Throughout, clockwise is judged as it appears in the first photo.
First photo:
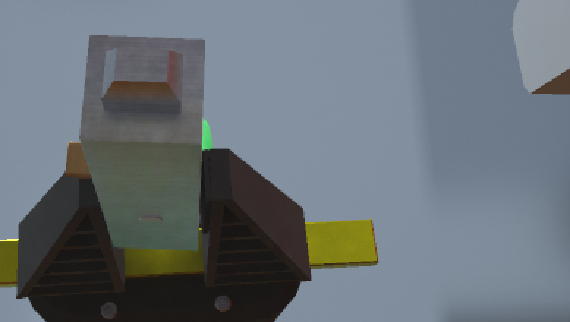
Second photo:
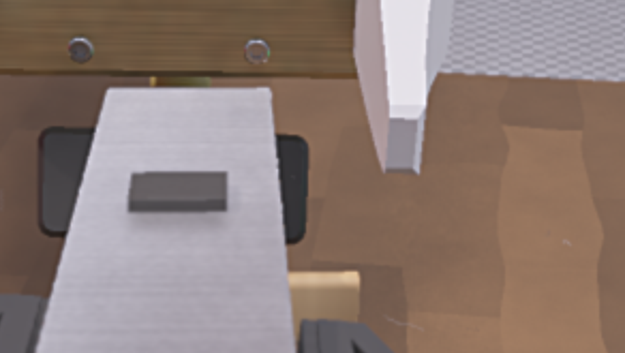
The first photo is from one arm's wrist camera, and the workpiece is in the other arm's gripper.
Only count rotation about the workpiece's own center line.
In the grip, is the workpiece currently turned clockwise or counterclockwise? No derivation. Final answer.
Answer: Clockwise
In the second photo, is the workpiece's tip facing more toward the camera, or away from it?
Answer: Away
